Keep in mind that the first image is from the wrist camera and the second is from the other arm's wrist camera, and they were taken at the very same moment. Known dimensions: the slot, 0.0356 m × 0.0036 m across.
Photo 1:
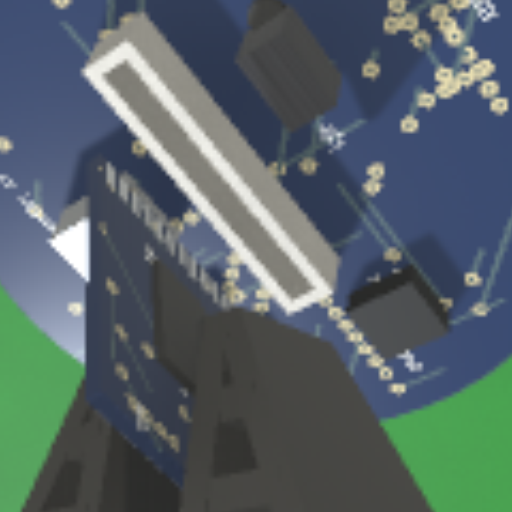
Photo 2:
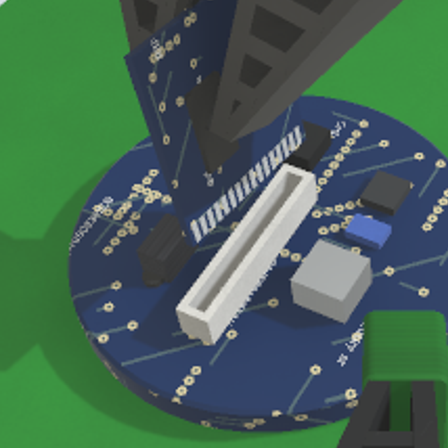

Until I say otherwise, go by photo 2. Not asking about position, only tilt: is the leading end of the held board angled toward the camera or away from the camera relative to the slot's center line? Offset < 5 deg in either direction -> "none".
toward
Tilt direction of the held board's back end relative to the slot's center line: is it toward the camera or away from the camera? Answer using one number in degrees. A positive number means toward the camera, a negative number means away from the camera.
-13.6
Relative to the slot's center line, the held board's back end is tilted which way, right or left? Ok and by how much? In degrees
left, 3.9 deg
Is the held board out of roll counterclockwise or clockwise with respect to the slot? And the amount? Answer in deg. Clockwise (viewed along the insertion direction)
clockwise, 3.4 deg
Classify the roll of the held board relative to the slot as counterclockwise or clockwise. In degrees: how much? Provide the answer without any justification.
clockwise, 3.4 deg
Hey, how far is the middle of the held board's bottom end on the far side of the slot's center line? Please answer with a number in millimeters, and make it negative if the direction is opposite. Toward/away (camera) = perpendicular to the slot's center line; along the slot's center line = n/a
0
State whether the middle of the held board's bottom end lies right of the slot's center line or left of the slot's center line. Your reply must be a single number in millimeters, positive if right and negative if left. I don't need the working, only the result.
+2
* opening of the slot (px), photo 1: [214, 188]
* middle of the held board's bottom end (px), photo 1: [192, 266]
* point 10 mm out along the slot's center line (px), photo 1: [198, 239]
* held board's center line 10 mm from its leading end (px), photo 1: [198, 324]
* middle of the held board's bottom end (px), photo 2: [249, 190]
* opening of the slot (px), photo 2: [247, 239]
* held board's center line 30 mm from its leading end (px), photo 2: [206, 34]
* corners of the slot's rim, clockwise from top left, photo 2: [287, 171], [303, 177], [204, 312], [187, 305]
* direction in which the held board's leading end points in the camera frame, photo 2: [0.15, 0.70, 0.70]
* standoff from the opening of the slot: 12 mm
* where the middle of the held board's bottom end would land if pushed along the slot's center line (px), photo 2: [258, 236]
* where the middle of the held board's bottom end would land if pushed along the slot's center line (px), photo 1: [212, 202]
